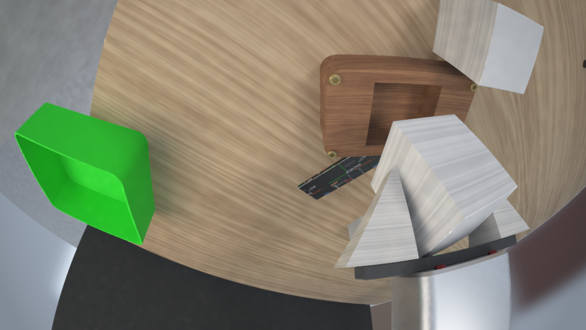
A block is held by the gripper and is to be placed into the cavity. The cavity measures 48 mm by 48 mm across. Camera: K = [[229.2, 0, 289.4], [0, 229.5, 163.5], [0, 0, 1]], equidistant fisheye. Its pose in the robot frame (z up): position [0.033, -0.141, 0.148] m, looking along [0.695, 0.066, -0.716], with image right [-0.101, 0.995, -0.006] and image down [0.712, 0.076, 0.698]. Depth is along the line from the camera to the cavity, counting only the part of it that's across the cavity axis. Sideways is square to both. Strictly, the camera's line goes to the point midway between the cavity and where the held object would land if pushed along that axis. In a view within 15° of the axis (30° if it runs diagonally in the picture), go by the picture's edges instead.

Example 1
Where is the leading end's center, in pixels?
(413, 149)

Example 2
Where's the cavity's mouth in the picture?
(403, 116)

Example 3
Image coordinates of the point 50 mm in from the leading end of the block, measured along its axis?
(462, 220)

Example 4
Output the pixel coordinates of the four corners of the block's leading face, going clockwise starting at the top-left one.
(392, 120), (453, 113), (425, 168), (370, 183)

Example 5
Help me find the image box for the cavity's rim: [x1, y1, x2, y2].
[365, 82, 442, 146]

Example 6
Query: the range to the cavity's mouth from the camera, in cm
15.8 cm

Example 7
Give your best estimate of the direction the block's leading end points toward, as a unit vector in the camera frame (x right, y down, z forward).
[-0.23, -0.71, 0.66]

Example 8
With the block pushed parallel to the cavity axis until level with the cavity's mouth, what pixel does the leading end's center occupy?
(397, 122)

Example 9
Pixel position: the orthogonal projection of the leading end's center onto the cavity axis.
(420, 142)

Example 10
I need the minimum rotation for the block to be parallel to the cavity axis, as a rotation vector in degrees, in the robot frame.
[14, -1, 0]

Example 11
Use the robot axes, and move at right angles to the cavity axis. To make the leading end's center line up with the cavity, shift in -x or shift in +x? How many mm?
-x, 5.4 mm

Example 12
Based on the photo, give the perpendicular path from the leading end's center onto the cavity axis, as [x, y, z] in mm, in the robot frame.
[-5.4, 2.6, 0.0]

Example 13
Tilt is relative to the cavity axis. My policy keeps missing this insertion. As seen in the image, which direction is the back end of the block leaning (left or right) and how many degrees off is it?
Right, 8.2 degrees

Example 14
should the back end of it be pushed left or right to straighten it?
left

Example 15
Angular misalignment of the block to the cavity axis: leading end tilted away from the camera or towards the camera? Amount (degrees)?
towards, 11.6°

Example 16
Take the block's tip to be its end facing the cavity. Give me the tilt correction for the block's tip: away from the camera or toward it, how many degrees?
Away from the camera, 11.6°

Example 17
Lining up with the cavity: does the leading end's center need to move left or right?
right

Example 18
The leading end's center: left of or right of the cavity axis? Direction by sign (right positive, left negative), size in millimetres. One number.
-5.8

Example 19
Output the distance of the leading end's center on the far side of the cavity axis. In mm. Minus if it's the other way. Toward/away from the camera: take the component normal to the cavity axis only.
1.5

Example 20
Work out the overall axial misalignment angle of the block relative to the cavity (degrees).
14.1°

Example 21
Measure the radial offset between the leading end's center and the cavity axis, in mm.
6.0 mm
